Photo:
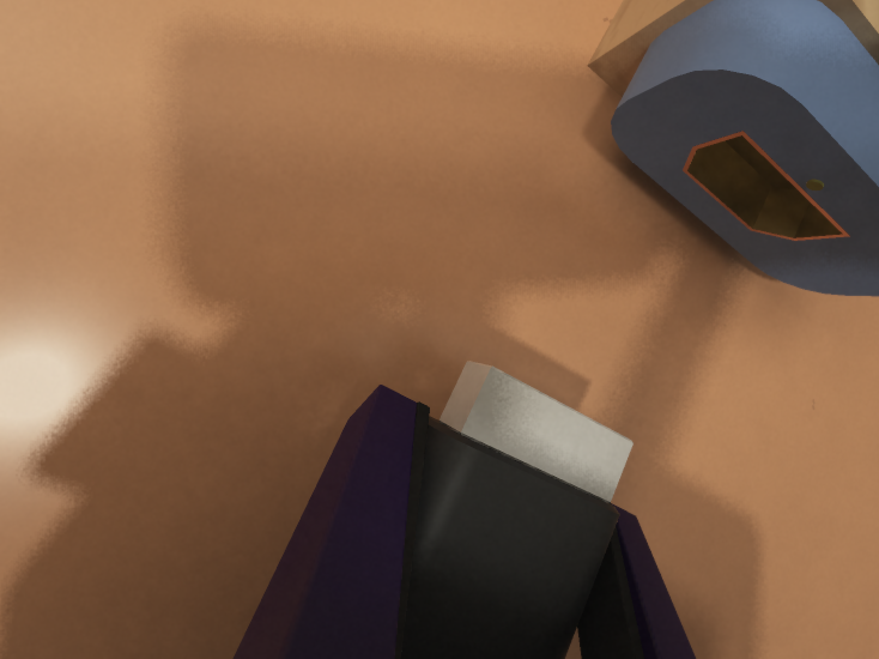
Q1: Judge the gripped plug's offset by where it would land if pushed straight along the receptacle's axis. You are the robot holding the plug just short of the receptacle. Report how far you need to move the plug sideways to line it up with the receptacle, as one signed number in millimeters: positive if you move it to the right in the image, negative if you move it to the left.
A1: +14 mm
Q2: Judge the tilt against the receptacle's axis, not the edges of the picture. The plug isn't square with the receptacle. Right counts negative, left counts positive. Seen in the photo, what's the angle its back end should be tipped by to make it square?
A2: 3.4°
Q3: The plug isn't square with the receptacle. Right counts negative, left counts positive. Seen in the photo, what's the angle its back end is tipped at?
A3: -3.4°
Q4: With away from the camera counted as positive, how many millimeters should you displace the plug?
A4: 6 mm
